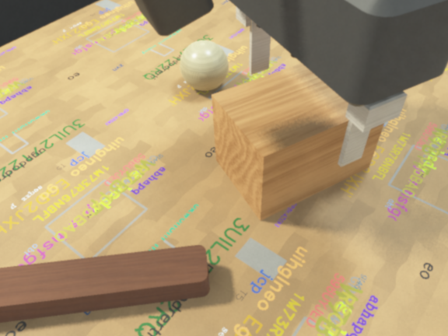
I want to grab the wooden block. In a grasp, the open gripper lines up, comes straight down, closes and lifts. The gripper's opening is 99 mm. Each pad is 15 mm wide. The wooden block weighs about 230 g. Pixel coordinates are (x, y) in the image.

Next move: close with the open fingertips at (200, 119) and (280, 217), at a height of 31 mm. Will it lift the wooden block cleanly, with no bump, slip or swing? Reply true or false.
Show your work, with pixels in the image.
Way in: clear.
The fingers overlap it by 31 mm from their tips.
Width at the pads: 63 mm
Once gripped, the pads press on it head-on.
Weight: about 230 g
Center of mass: (295, 133), 47 mm horizontally from the middle of where it's gripped
The pads can hold that.
Answer: true
